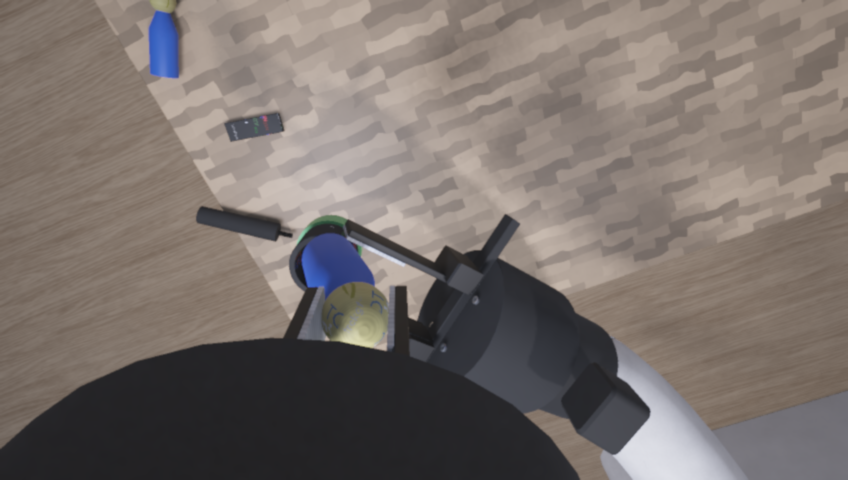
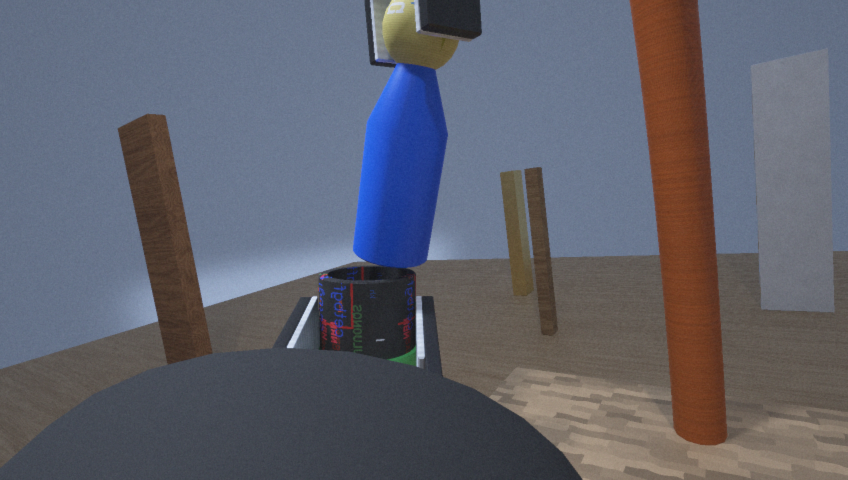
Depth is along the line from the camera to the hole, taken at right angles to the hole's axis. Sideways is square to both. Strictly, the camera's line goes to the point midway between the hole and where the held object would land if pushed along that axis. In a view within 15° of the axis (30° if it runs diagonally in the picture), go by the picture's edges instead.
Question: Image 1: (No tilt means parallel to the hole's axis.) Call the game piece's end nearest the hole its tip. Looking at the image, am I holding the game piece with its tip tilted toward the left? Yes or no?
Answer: Yes
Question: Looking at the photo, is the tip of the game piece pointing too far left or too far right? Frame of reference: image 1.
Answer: It's pointing too far left.
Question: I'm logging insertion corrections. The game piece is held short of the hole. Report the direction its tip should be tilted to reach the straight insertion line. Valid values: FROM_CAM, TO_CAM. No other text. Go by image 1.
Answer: TO_CAM
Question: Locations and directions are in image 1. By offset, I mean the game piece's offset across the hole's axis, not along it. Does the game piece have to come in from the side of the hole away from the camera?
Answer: No
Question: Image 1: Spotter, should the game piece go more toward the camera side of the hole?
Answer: No
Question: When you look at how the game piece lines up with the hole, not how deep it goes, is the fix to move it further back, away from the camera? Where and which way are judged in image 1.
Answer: Yes
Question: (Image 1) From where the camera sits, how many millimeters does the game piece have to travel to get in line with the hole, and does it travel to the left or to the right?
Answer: 1.5 mm, to the left
